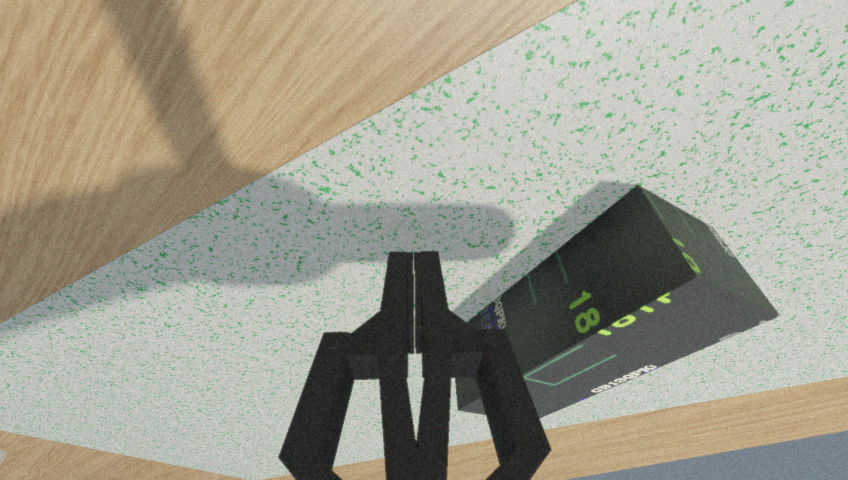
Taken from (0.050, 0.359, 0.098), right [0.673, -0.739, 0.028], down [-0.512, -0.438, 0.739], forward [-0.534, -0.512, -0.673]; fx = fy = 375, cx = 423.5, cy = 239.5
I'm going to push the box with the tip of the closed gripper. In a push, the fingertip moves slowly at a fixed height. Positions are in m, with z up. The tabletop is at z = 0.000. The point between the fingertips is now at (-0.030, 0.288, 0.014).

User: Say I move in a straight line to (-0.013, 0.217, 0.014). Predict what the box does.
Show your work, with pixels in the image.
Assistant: The push goes from (413, 267) to (563, 315).
In the image, it goes mostly right.
The center of mass is at (572, 327). Projected to the push's height, it's at (569, 316).
The push's line passes through the center of mass.
Pushing right, through the center of mass, slides it with almost no turn.
Answer: It slides along with almost no turn.

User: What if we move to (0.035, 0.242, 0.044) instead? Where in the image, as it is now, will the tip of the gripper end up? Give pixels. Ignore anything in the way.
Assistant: (693, 309)

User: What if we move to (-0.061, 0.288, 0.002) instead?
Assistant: (365, 279)
